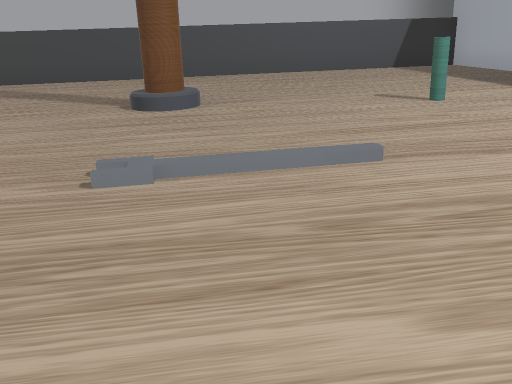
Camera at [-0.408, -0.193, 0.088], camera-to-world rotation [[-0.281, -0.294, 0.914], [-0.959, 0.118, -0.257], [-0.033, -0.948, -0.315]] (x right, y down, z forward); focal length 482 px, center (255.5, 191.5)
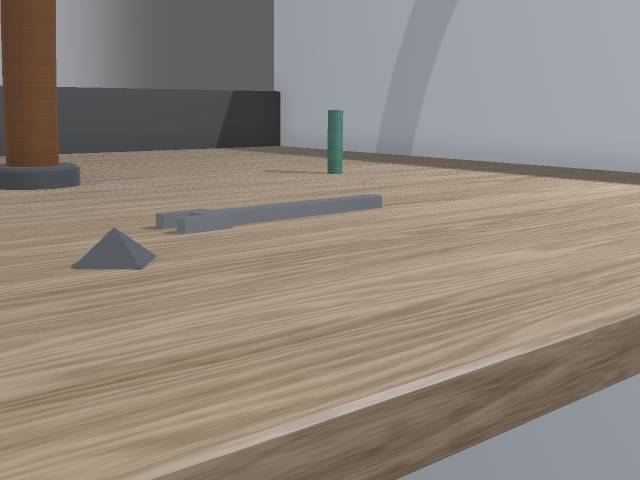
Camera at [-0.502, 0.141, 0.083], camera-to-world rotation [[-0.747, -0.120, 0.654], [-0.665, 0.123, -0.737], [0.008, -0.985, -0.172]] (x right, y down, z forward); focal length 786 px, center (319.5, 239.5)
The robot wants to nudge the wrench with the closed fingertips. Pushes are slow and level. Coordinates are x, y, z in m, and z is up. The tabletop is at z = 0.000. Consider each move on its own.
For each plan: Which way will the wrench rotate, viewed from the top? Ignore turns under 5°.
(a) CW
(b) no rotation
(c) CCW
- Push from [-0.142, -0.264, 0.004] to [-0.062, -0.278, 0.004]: c
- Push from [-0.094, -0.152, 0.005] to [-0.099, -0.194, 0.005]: b
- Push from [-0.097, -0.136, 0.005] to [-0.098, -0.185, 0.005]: b
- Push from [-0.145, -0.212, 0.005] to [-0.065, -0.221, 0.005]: a
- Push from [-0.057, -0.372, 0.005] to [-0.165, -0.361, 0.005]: a
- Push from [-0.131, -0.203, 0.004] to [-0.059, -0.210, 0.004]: a
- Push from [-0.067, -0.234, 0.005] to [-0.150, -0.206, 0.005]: c
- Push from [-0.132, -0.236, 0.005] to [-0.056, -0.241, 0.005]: a
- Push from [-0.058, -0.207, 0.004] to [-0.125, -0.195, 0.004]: c
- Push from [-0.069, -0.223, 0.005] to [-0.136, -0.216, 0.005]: c
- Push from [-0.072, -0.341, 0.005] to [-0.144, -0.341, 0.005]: a
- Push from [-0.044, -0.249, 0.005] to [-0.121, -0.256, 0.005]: c
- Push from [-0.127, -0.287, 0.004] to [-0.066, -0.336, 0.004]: c
